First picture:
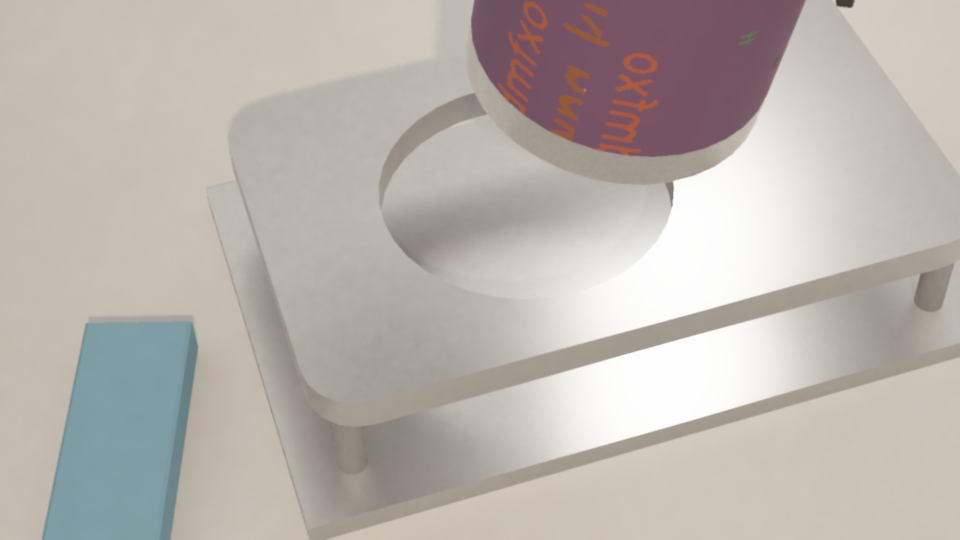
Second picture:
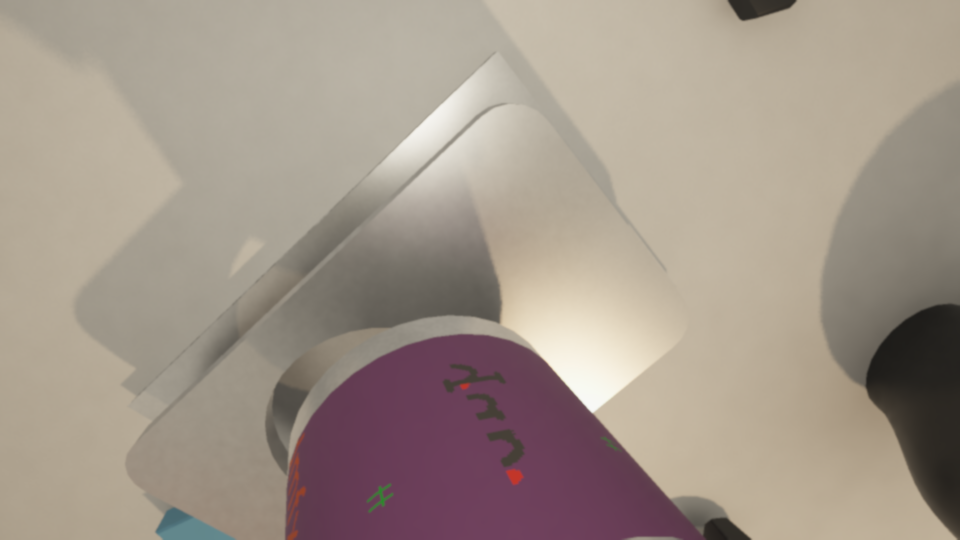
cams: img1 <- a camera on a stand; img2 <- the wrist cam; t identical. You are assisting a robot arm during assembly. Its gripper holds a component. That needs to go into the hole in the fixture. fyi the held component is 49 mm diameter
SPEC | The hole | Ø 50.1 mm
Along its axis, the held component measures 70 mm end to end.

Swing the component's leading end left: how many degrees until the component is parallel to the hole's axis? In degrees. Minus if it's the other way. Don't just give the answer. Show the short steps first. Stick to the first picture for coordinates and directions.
Leading end at (611, 77)
10 mm back along its center line: (624, 33)
If it were straight, that would be at (613, 30)
The difference has a component of 10.7 px right
At about 6.3 px/mm, that's 10.7 / 6.3 = 1.7 mm
Its tail end leans asin(1.7 / 10) = 10° that way, so its leading end points left
Answer: -10

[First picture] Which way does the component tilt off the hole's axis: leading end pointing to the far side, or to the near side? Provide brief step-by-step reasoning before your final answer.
Leading end at (611, 77)
10 mm back along its center line: (624, 33)
If it were straight, that would be at (613, 30)
The difference has a component of 2.7 px to the near side
At about 4.14 px/mm, that's 2.7 / 4.14 = 0.7 mm
Its tail end leans asin(0.7 / 10) = 4° that way, so its leading end points to the far side
Answer: far side

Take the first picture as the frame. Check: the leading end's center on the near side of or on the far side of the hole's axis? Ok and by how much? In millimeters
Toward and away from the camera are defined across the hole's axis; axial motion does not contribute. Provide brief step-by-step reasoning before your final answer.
The first picture: leading end at (611, 77), hole at (526, 185)
The second picture: leading end at (431, 430), hole at (383, 426)
Let g be the gap along the axis, d the offset away from the first picture's camera, and s the offset to the right in the first picture
s ≈ 13.9 mm
In the first picture it looks 17.7 mm out along the axis: 0.69 g + 0.72 d - 0.03 s = 17.7
In the second picture it looks 1.0 mm out along the axis: 0.63 g - 0.69 d - 0.36 s = 1.0
Solving: g = 18.1 mm, d = 7.8 mm
Answer: 7.8 mm to the far side
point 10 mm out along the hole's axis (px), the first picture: (525, 143)
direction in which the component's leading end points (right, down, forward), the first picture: [-0.14, 0.59, 0.79]
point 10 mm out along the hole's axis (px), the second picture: (381, 457)
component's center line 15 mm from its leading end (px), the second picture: (454, 491)
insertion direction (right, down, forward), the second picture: [-0.17, -0.36, 0.92]
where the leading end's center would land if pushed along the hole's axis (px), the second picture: (426, 376)
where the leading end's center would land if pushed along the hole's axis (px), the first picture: (608, 154)

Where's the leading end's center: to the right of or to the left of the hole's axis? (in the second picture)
right

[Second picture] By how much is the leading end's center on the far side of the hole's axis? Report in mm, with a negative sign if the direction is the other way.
-12.6

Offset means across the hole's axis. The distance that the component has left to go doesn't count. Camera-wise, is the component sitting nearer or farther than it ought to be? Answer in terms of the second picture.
nearer
